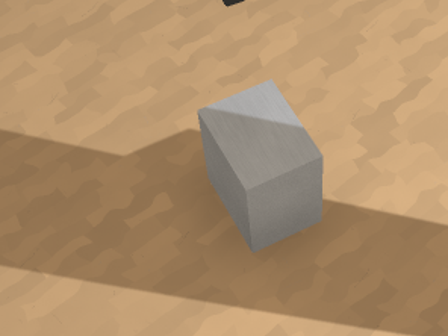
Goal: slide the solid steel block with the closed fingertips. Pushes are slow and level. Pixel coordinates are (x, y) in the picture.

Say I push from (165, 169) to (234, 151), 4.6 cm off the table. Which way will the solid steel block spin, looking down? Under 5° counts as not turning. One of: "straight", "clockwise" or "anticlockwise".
clockwise
